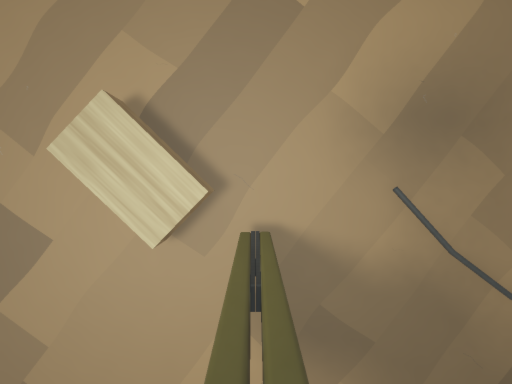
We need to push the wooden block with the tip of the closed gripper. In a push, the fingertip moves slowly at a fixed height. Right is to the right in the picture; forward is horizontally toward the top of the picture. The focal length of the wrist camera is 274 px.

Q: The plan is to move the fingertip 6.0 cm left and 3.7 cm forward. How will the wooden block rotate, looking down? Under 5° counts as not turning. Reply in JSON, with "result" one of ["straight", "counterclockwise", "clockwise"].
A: {"result": "straight"}

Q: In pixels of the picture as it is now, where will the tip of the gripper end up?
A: (150, 178)

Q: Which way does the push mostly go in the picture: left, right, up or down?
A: left

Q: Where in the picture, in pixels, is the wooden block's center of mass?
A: (136, 170)

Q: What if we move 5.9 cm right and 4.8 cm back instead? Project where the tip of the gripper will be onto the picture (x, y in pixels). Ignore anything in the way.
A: (355, 324)

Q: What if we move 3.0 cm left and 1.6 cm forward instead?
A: (202, 215)

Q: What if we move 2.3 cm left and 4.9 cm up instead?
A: (197, 270)

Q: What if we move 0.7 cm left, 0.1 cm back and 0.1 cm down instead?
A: (243, 243)

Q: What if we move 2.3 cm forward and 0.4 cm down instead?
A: (255, 202)
